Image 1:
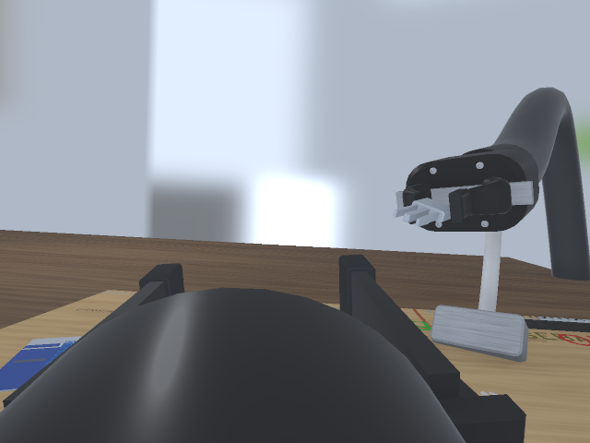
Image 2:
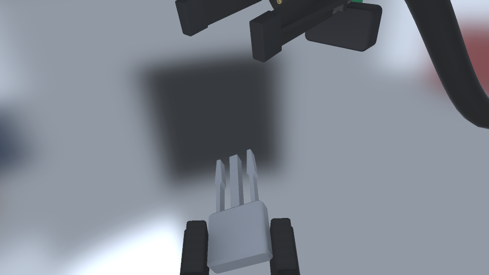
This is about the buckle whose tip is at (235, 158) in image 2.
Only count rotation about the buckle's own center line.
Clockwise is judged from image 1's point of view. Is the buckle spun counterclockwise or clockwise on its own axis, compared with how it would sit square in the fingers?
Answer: clockwise

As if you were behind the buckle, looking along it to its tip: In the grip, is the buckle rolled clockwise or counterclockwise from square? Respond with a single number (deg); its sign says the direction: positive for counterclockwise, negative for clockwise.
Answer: 23

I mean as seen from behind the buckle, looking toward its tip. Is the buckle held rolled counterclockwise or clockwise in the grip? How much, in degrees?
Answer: 23 deg counterclockwise

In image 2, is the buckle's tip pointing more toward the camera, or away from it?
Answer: away
